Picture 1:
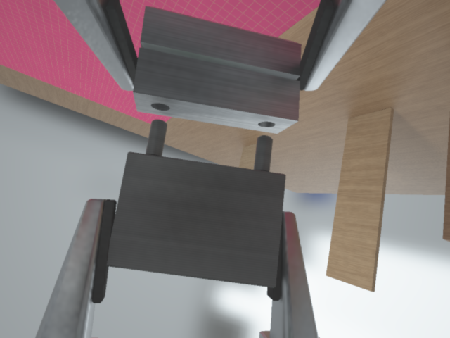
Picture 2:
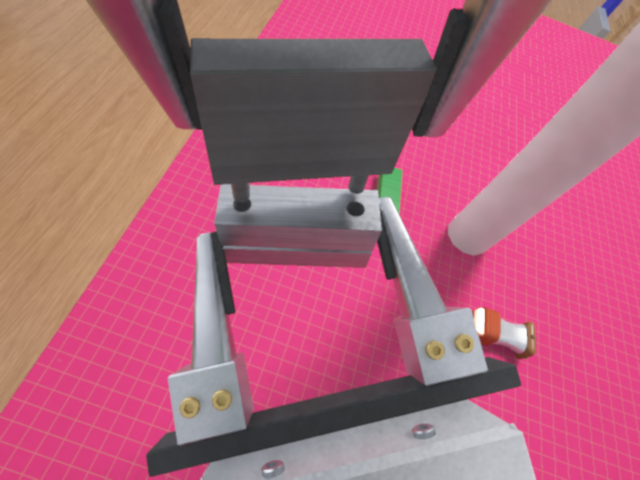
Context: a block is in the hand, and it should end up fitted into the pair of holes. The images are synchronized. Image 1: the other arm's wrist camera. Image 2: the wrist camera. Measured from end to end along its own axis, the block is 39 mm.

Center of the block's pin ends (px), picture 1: (212, 129)
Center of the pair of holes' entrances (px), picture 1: (215, 116)
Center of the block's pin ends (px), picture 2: (300, 192)
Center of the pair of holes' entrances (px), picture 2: (299, 206)
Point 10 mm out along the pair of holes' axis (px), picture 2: (300, 182)
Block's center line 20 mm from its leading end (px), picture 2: (306, 136)
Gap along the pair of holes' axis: 3.1 mm
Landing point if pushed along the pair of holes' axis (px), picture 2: (299, 199)
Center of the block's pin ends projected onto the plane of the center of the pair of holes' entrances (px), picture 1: (213, 118)
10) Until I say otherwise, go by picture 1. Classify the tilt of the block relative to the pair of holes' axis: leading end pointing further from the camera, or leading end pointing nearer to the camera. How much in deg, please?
1° further
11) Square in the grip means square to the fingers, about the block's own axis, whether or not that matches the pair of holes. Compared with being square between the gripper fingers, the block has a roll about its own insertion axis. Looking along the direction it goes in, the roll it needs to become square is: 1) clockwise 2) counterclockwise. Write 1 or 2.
1
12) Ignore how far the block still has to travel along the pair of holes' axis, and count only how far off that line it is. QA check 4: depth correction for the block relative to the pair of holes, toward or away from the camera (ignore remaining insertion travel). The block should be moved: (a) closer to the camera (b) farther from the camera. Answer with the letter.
a
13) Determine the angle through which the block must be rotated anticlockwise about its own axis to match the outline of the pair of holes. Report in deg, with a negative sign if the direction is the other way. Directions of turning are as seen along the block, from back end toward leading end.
-10
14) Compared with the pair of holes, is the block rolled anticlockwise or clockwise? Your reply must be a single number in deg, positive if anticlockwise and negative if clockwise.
+10
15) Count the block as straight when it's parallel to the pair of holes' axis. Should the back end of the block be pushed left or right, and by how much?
Right, 3°
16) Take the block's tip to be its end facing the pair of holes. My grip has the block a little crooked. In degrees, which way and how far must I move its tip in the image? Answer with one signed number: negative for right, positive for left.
3°
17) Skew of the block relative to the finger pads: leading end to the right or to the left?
Right
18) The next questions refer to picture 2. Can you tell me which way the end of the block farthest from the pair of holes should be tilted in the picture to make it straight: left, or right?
Left
